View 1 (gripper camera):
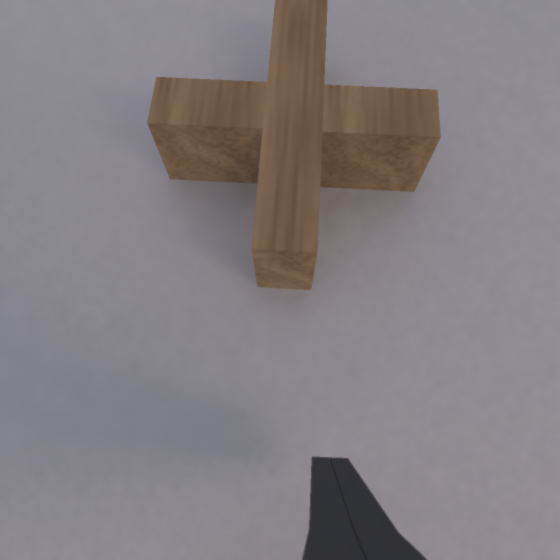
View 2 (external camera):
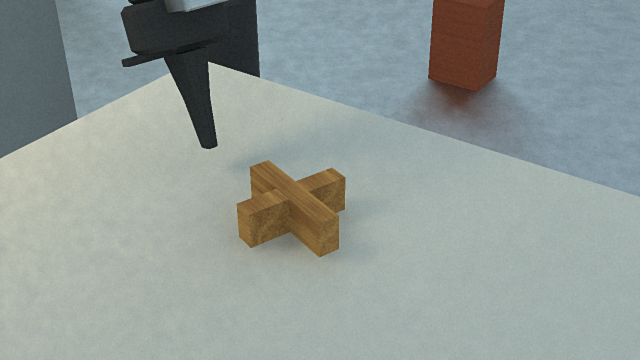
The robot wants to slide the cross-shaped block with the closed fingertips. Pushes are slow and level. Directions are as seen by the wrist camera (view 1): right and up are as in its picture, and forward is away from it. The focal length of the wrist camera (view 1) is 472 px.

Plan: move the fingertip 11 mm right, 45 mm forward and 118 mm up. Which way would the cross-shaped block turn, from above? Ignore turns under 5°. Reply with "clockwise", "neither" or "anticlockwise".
anticlockwise

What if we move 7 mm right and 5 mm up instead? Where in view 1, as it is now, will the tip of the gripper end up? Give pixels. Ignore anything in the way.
[357, 465]

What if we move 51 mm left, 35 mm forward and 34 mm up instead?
[149, 325]

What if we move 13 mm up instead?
[328, 430]
